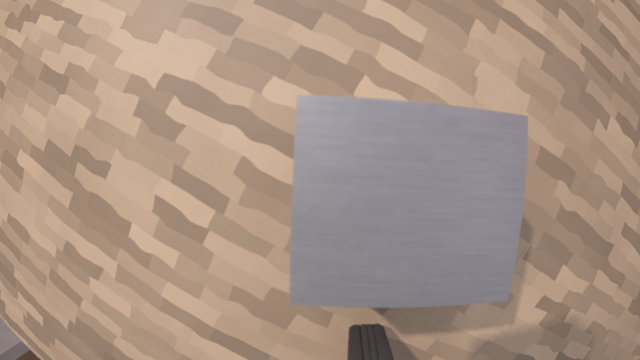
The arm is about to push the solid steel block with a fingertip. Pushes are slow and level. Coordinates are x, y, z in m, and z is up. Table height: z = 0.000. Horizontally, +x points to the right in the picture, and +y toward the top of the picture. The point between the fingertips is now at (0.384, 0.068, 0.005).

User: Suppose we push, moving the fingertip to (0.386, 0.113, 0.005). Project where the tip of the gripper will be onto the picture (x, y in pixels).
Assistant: (377, 223)

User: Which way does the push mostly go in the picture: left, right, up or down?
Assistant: up

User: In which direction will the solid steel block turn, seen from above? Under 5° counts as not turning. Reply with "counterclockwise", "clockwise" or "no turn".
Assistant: no turn

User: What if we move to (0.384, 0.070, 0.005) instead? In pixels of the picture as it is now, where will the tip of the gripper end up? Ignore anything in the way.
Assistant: (366, 323)
